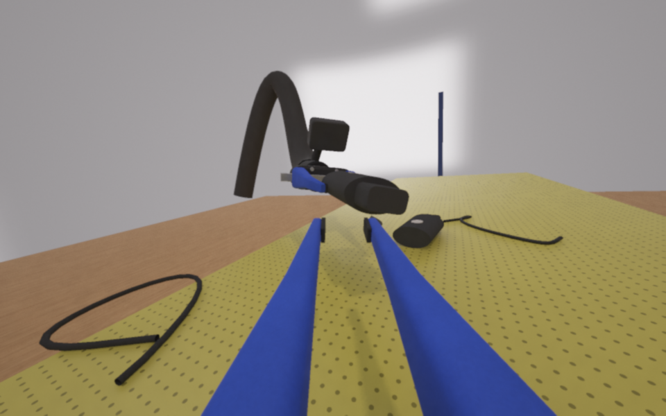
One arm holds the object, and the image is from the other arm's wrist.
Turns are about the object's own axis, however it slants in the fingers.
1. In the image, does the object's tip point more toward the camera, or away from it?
Toward
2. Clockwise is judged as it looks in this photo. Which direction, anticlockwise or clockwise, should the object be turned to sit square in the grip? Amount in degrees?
Anticlockwise, 6°
